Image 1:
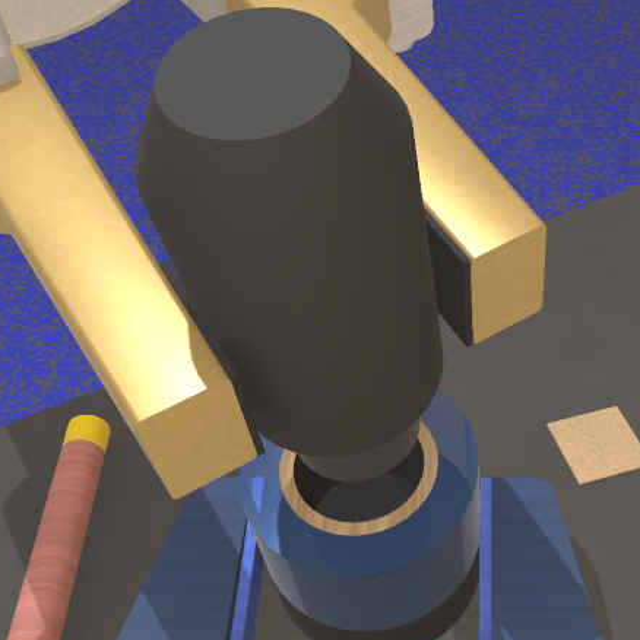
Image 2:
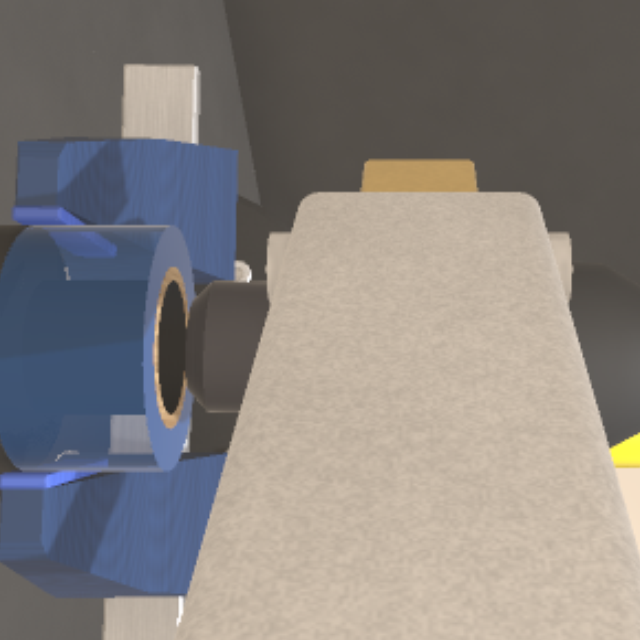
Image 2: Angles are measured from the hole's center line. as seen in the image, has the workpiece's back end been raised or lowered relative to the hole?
it's been lowered.
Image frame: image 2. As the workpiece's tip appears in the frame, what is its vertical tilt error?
Tip tilted up
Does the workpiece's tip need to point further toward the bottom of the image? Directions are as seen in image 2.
Yes
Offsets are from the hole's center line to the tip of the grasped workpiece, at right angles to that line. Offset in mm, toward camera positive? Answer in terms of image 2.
2 mm
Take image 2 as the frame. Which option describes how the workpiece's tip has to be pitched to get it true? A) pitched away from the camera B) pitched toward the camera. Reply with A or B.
A
